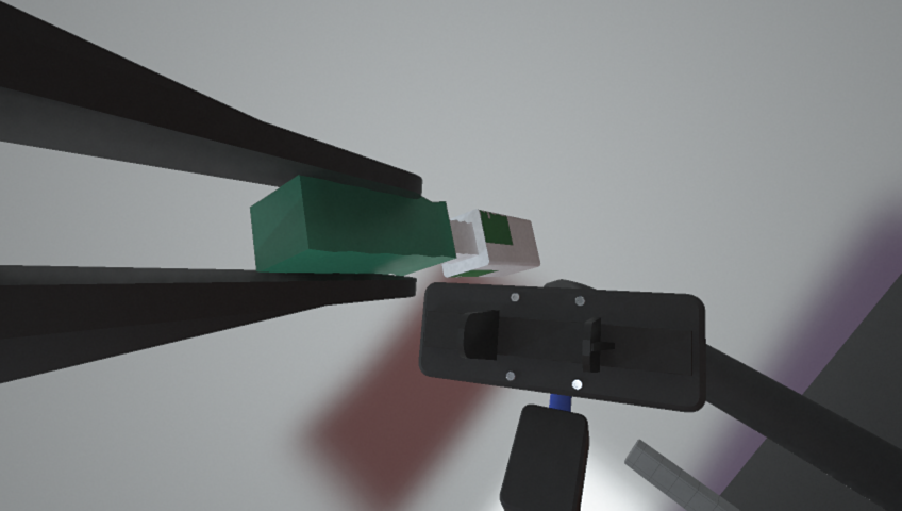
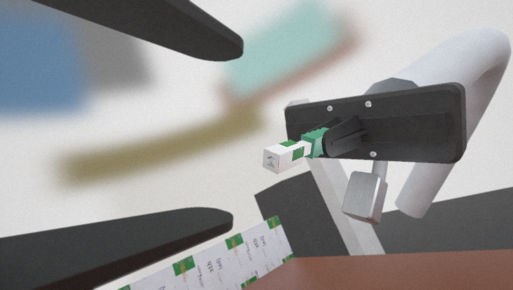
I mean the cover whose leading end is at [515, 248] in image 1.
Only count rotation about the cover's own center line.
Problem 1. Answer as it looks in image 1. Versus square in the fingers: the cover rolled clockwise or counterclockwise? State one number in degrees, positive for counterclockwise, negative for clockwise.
17.4
